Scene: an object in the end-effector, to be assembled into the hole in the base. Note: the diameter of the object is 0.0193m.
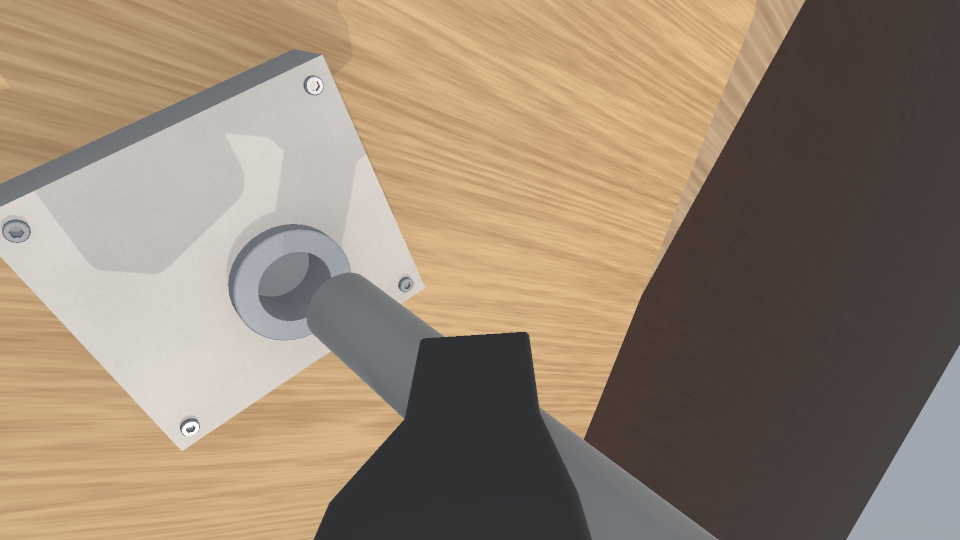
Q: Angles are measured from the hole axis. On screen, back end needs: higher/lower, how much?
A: Higher, 7.1°

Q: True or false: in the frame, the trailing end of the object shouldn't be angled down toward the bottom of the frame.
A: True

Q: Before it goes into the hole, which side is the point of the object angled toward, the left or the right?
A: It's angled toward the left.

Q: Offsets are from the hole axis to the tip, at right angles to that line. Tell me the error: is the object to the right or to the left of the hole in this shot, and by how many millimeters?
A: To the right, 6.7 millimeters

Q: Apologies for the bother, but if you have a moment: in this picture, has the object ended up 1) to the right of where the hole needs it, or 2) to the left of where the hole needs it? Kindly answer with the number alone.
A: 1

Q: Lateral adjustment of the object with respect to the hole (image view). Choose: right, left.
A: Left

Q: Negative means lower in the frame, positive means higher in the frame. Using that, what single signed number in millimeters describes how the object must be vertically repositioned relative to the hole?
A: +2.0 mm
